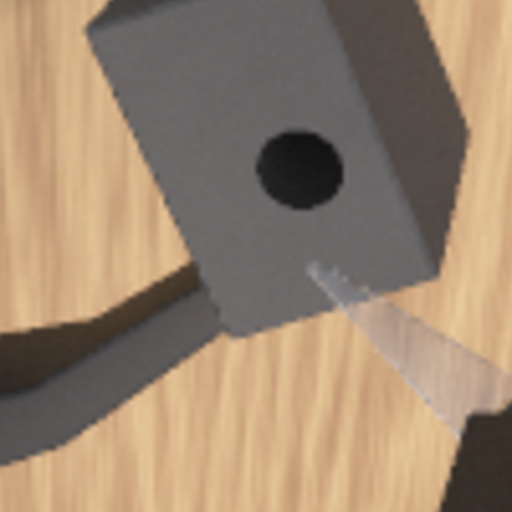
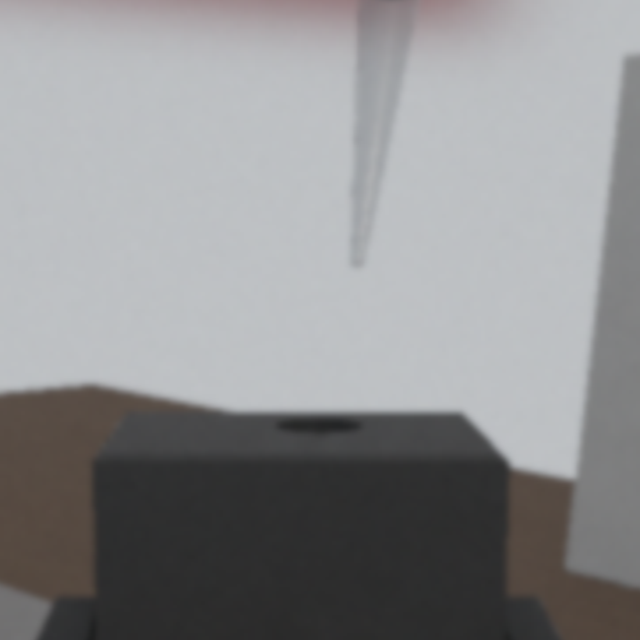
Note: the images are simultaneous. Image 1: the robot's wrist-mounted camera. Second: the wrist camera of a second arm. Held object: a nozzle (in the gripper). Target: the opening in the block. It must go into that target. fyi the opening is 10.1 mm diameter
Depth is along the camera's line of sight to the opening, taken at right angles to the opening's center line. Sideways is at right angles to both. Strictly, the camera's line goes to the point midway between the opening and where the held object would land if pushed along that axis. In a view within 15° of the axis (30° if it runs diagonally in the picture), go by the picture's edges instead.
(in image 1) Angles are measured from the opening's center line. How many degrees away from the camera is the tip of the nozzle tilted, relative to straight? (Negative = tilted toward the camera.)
17°

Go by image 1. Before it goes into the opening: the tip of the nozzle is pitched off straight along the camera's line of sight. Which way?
Away from the lens

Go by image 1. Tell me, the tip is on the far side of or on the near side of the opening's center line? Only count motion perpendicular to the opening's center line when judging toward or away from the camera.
far side
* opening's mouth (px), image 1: [300, 170]
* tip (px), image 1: [313, 267]
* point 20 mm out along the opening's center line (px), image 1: [266, 248]
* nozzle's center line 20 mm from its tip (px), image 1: [399, 336]
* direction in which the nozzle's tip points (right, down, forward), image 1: [-0.57, -0.25, 0.78]
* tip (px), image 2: [357, 264]
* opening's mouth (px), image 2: [319, 425]
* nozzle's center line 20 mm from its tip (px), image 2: [373, 124]
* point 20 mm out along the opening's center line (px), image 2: [320, 249]
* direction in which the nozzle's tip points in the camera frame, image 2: [-0.13, 0.90, -0.42]
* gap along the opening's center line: 18.2 mm
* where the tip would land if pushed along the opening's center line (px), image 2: [355, 420]
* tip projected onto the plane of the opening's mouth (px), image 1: [340, 195]
